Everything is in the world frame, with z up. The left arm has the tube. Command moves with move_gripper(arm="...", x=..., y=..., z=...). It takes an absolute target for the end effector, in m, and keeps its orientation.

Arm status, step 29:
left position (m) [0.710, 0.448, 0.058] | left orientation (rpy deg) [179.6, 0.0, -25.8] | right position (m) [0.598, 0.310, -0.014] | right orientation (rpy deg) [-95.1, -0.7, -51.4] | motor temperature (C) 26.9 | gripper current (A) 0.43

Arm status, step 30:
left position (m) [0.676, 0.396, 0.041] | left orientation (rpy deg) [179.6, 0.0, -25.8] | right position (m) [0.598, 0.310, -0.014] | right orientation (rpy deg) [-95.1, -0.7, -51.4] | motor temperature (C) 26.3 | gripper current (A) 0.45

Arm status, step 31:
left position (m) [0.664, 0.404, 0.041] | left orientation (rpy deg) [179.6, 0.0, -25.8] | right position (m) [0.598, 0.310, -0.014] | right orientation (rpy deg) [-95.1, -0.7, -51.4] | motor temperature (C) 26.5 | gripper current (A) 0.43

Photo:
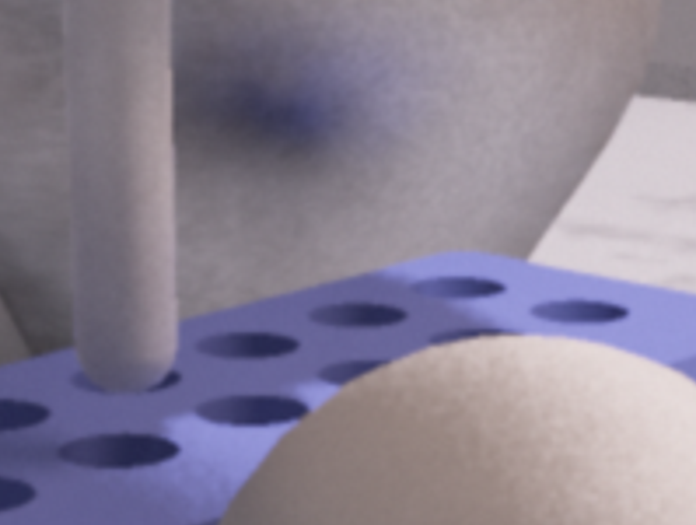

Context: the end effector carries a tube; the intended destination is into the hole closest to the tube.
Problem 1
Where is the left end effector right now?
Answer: [0.664, 0.404, 0.041]
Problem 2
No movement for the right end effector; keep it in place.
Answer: move_gripper(arm="right", x=0.598, y=0.310, z=-0.014)
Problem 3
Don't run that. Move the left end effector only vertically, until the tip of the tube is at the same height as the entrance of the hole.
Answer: move_gripper(arm="left", x=0.664, y=0.404, z=0.035)
